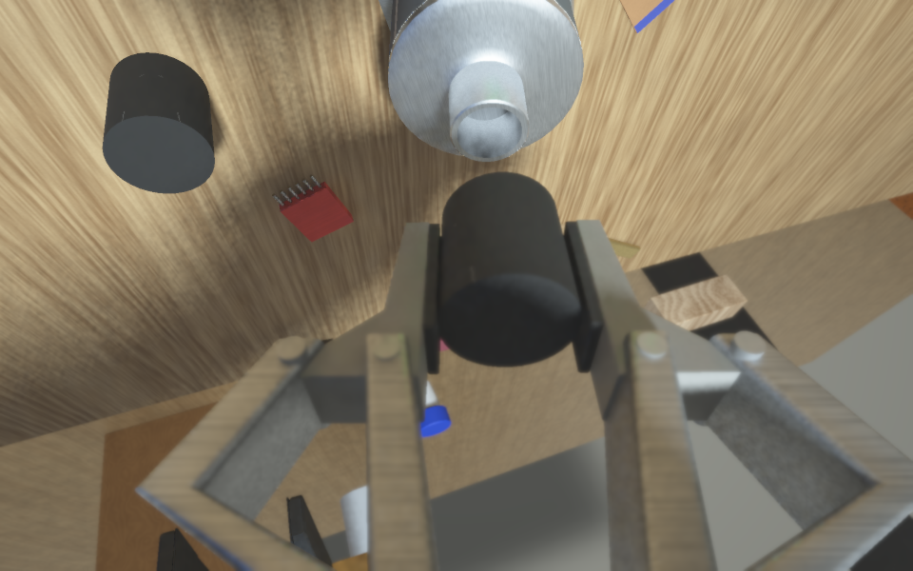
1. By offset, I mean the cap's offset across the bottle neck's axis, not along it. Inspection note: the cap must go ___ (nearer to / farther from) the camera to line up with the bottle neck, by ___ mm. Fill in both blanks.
Farther from, 2.1 mm
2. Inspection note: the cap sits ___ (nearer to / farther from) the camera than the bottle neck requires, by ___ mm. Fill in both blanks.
Nearer to, 2.1 mm
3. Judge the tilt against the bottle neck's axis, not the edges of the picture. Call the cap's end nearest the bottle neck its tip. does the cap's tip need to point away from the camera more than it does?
no
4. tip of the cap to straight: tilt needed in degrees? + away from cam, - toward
-15.1°
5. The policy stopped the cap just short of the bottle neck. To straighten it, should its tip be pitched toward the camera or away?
Its tip should be pitched toward the camera.
